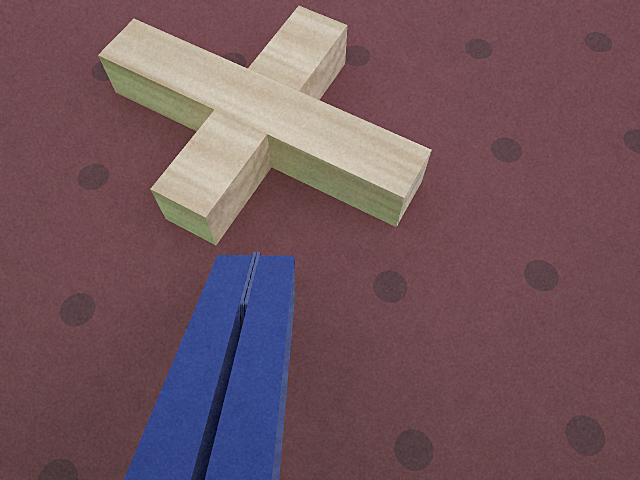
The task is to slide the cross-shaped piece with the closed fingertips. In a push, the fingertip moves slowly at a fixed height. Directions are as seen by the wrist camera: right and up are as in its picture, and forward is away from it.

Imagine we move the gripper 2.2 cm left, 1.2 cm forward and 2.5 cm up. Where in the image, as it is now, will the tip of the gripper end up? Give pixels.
[185, 182]

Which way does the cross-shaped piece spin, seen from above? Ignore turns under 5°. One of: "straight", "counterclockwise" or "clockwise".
clockwise

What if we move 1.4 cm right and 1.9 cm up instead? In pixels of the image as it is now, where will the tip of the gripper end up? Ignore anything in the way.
[309, 199]

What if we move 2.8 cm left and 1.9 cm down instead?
[151, 346]
